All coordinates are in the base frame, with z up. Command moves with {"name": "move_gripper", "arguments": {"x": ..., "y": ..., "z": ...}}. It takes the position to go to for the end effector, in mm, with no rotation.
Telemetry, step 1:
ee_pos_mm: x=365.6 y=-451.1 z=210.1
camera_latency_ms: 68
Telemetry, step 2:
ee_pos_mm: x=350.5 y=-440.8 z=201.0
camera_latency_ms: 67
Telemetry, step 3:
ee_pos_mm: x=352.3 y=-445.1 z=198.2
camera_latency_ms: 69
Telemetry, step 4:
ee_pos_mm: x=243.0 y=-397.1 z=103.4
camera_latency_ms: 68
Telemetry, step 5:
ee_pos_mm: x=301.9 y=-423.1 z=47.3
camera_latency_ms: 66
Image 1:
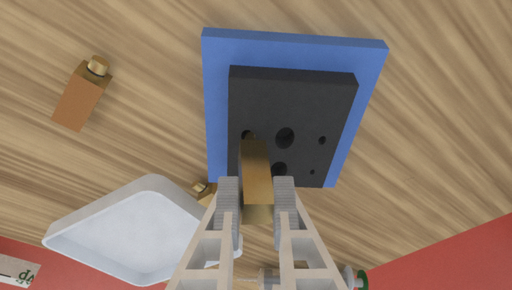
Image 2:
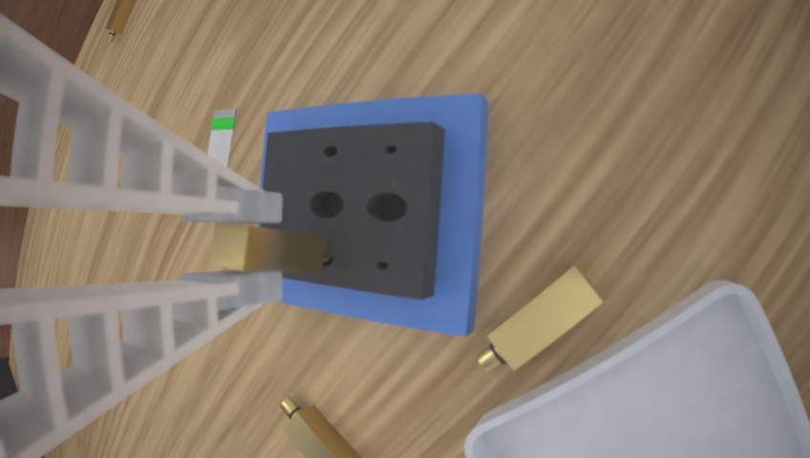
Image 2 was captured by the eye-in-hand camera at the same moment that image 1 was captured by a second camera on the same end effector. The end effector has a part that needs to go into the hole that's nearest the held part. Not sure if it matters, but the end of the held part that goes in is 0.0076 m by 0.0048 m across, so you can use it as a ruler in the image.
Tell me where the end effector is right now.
x=301.9 y=-423.1 z=47.3
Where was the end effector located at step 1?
x=365.6 y=-451.1 z=210.1
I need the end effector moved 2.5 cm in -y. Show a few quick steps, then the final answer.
Now at x=301.9 y=-423.1 z=47.3
Move by x=0.0 y=-25.0 z=0.0
x: 301.9 + 0.0 = 301.9
y: -423.1 - 25.0 = -448.1
z: 47.3 + 0.0 = 47.3
=> {"name": "move_gripper", "arguments": {"x": 301.9, "y": -448.1, "z": 47.3}}
